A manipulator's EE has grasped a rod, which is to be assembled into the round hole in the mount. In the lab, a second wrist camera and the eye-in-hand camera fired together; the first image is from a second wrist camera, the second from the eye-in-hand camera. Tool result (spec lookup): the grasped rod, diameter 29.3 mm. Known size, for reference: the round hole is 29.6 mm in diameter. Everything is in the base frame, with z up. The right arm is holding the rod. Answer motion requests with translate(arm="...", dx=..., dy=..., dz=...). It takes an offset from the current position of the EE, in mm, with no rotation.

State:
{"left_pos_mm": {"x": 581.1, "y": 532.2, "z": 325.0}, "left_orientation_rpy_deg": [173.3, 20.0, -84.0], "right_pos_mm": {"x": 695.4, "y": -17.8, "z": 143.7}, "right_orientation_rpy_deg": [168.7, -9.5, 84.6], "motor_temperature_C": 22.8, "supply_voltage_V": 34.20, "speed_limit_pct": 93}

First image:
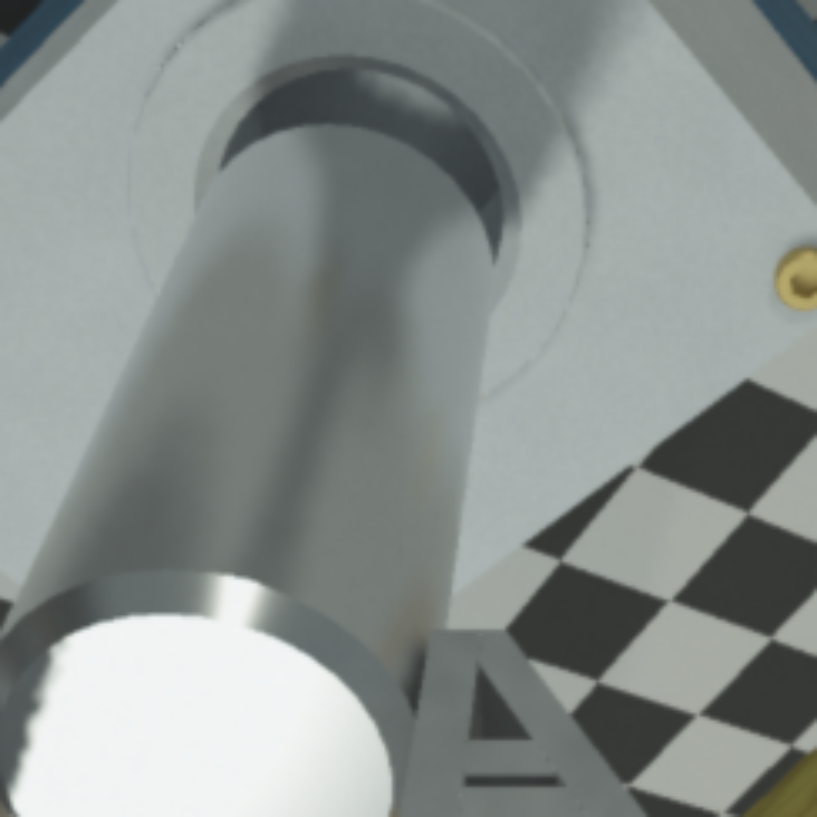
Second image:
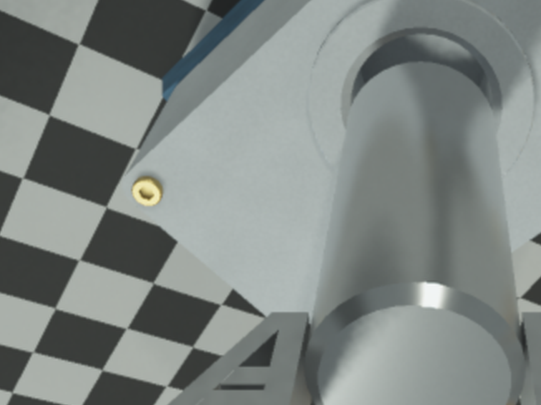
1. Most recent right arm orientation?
[168.7, -9.5, 84.6]
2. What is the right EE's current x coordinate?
695.4 mm
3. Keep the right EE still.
translate(arm="right", dx=0.0, dy=0.0, dz=0.0)
